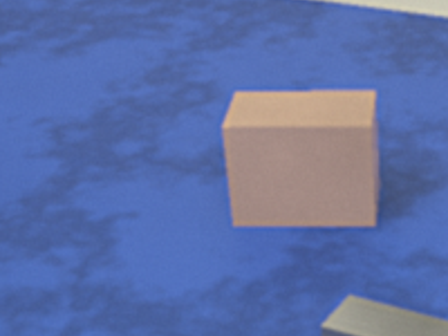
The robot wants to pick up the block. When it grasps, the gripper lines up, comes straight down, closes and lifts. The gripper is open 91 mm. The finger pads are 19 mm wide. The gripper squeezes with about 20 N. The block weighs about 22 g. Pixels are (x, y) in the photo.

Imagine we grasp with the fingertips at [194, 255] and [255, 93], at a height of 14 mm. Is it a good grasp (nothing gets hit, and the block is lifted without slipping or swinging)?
Yes
